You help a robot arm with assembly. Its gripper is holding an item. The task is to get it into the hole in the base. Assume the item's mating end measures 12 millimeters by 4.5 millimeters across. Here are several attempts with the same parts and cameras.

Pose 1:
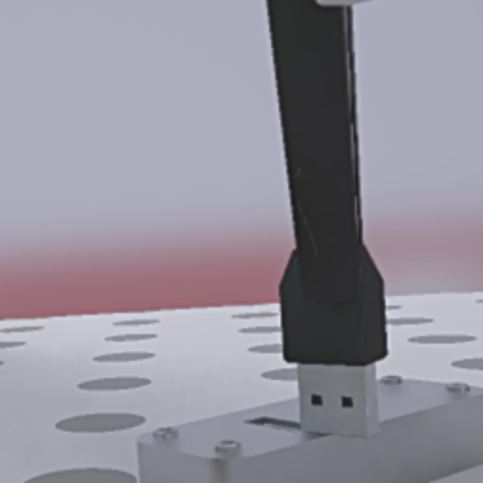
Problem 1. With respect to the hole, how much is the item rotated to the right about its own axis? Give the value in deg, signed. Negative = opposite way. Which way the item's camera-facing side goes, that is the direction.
16.0
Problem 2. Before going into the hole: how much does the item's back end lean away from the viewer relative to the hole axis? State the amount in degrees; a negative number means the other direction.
0.0
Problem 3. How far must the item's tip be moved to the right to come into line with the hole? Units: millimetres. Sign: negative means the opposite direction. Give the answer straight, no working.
-10

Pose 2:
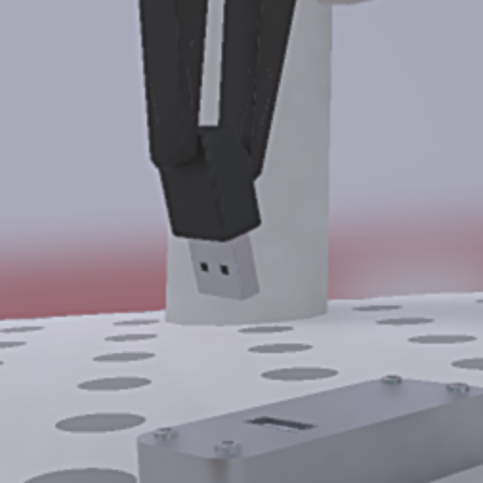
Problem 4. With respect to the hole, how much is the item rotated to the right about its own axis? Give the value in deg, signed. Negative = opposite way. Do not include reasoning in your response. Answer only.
-0.6
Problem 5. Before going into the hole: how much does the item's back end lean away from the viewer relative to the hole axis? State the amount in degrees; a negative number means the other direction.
-14.6
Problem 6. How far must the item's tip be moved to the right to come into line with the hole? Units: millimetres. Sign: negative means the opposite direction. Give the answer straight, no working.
7

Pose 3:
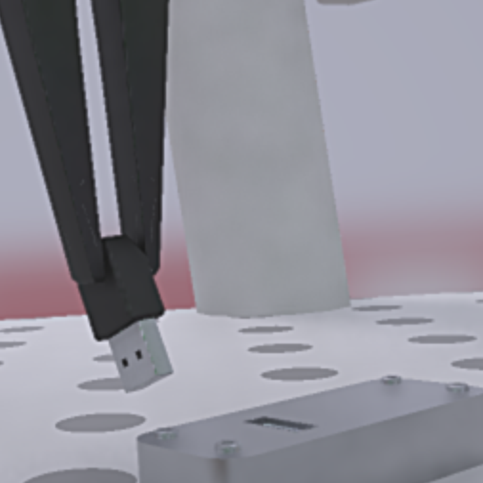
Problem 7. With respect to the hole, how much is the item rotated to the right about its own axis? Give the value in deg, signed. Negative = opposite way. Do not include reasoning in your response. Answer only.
-0.1
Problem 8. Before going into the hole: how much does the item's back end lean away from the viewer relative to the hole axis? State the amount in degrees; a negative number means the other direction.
16.3
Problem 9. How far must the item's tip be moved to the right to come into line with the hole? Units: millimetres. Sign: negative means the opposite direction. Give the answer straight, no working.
24

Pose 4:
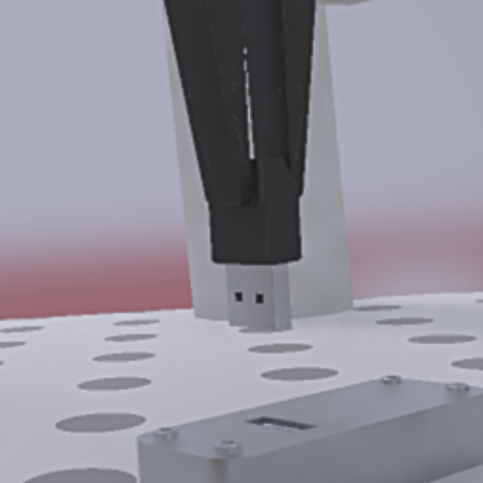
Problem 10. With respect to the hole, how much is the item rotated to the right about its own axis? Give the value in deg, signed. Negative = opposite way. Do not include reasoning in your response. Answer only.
0.0
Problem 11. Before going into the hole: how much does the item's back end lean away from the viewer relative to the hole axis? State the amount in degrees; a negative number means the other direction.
-1.9
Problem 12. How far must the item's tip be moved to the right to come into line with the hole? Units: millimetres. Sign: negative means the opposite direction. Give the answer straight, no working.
2

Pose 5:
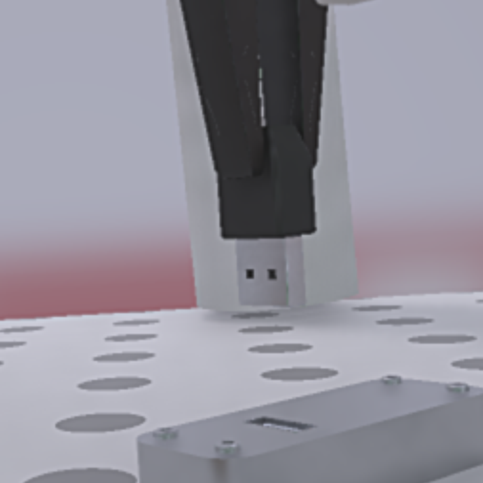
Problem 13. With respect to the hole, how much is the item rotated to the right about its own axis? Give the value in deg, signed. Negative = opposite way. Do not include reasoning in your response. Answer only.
0.0
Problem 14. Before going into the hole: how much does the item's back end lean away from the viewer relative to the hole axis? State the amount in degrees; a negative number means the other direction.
0.0
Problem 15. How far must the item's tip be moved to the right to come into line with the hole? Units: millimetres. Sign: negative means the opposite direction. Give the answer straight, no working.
0
